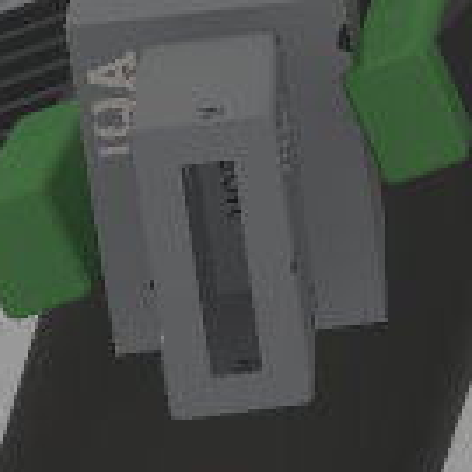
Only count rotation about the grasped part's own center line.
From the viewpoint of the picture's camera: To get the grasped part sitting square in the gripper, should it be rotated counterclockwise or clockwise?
Counterclockwise
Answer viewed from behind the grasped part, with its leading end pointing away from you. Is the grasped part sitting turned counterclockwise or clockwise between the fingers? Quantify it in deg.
Counterclockwise, 16 deg
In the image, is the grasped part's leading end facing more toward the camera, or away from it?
Toward
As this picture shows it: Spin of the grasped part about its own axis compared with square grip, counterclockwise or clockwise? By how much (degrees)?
Clockwise, 16 deg
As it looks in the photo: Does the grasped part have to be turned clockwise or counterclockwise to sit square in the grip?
Counterclockwise
